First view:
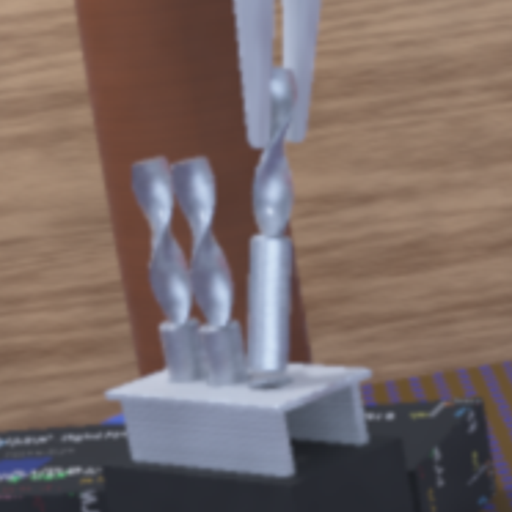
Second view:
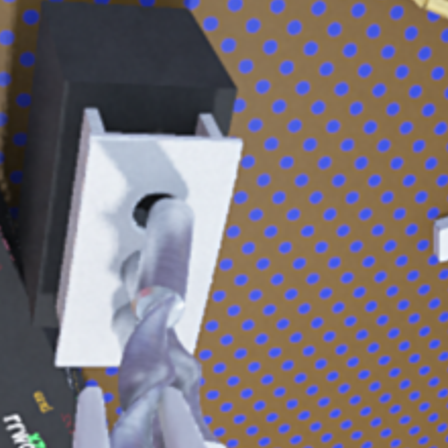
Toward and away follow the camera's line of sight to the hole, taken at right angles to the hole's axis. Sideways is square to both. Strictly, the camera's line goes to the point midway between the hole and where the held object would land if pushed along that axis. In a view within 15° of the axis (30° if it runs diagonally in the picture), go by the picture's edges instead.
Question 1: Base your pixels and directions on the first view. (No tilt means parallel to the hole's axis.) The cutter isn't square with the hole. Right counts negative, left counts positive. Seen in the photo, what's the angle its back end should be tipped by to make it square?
11.9°
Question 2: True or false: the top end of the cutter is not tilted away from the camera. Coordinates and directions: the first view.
False
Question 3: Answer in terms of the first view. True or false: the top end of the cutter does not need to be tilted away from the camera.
True
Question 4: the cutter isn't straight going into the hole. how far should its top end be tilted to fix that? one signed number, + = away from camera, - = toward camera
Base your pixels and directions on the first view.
-11.8°
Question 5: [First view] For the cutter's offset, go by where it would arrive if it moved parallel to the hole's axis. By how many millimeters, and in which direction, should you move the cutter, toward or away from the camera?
3 mm away from the camera
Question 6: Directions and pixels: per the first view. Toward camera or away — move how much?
3 mm away from the camera.
